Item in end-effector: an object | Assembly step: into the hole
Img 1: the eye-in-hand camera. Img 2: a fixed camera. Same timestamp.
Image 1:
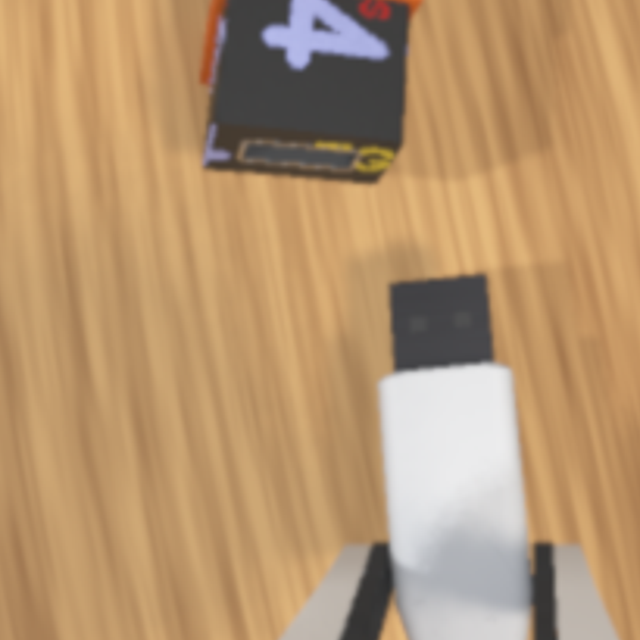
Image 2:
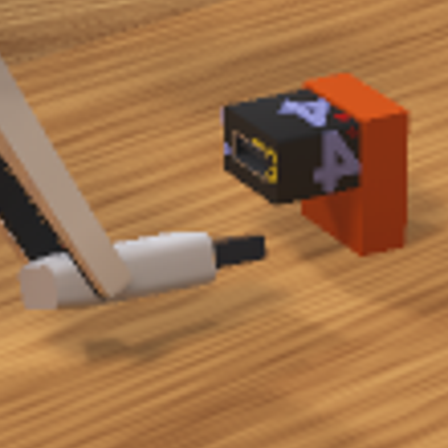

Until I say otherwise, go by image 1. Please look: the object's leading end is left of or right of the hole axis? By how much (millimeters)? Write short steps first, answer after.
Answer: Tip at (438, 282), hole at (299, 155)
Gap along the axis ≈ 11.0 mm
Pushed straight in, it lands at (440, 199)
Its miss has a component of 143.4 px right
Scale that way ≈ 8.49 px/mm
Offset = 143.4 / 8.49 = 16.9 mm
So: Right, 16.9 mm

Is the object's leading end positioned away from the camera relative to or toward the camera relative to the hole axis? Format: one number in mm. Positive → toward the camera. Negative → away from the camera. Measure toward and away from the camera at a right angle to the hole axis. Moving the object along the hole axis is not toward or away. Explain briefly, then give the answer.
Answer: Image 1: tip at (438, 282), hole at (299, 155)
Image 2: tip at (248, 247), hole at (249, 155)
Let g be the gap along the axis, d the offset away from image 1's camera, and s the offset to the right in image 1
s ≈ 16.9 mm
In image 1 it looks 14.6 mm out along the axis: 0.92 g + 0.39 d - 0.03 s = 14.6
In image 2 it looks 16.3 mm across the axis (down is positive): 0.97 d + 0.23 s = 16.3
Solving: g = 11.0 mm, d = 12.8 mm
So: -12.8

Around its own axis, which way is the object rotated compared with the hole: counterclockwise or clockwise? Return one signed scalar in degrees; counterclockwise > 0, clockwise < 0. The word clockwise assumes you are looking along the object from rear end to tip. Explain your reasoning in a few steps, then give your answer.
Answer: Across its tip, its midline runs from (389, 288) to (487, 278)
Matched to the hole, that would run from (390, 282) to (485, 284)
So it's rolled about 22° counterclockwise
So: 22

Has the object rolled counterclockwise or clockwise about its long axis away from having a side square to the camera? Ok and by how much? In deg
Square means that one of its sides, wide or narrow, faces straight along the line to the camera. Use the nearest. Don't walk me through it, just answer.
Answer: Counterclockwise, 3°

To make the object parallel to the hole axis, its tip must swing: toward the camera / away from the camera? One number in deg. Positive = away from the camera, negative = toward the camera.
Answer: -3
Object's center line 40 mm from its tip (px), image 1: (466, 612)
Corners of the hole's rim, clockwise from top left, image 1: (246, 141), (359, 152), (349, 169), (241, 159)
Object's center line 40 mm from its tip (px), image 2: (60, 283)
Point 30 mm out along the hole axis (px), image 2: (107, 186)
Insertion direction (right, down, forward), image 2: [0.87, -0.19, 0.46]
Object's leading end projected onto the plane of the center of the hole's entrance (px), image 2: (300, 235)
